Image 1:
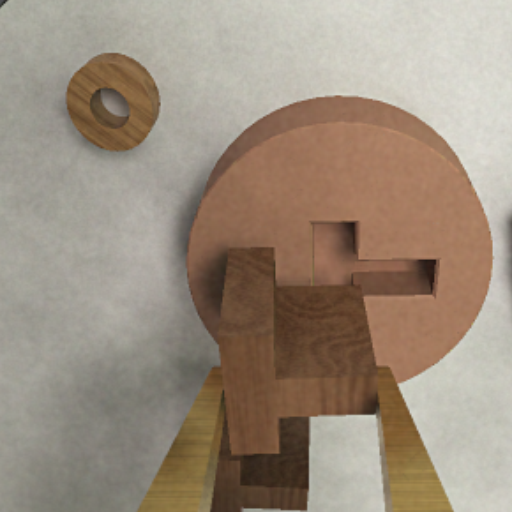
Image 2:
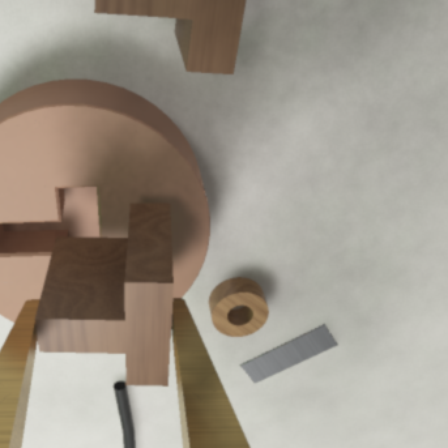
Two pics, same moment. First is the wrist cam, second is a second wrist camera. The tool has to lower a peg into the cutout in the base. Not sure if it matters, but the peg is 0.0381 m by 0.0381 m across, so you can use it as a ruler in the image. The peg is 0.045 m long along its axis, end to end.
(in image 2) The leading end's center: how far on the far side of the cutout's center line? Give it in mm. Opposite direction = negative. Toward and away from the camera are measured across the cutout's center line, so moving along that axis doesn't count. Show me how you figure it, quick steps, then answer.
Image 2: leading end at [112, 253], cutout at [46, 238]
Image 1: leading end at [297, 304], cutout at [374, 280]
Let g be the gap along the axis, d the offset away from image 2's camera, and s the offset to the right in image 2
s ≈ 23.6 mm
In image 2 it looks 0.2 mm out along the axis: 0.52 g + 0.85 d - 0.09 s = 0.2
In image 1 it looks 3.6 mm out along the axis: 0.5 g - 0.82 d - 0.27 s = 3.6
Solving: g = 12.2 mm, d = -4.7 mm
Answer: -4.7

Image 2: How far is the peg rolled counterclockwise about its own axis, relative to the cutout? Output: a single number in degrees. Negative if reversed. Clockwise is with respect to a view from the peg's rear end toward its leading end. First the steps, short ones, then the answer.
Across its leading end, its midline runs from [57, 252] to [168, 253]
Matched to the cutout, that would run from [57, 253] to [168, 252]
So it's rolled about 1° clockwise
Answer: -1

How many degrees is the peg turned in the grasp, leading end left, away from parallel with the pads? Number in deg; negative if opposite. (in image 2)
-3

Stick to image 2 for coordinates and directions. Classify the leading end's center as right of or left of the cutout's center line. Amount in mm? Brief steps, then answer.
Leading end at [112, 253], cutout at [46, 238]
Gap along the axis ≈ 12.3 mm
Pushed straight in, it lands at [112, 234]
Its miss has a component of 65.5 px right
Scale that way ≈ 2.78 px/mm
Offset = 65.5 / 2.78 = 23.6 mm
Answer: right, 23.6 mm

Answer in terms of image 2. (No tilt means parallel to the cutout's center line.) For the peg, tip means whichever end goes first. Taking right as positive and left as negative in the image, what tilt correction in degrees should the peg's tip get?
-3°
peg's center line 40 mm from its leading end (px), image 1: [300, 386]
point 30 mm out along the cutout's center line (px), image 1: [381, 333]
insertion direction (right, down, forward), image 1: [0.00, -0.63, 0.78]
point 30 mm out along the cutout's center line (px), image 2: [37, 286]
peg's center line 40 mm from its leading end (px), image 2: [104, 326]
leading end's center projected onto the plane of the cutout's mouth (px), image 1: [298, 283]

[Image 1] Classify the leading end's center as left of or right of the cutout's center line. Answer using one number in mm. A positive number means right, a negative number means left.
-24.0

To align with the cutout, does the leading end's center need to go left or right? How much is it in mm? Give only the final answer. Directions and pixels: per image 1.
right, 24.0 mm

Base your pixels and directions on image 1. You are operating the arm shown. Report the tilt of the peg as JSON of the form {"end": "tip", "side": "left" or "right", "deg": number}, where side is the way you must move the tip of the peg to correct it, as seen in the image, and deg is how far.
{"end": "tip", "side": "right", "deg": 3}

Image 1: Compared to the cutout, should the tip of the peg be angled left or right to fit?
Right.
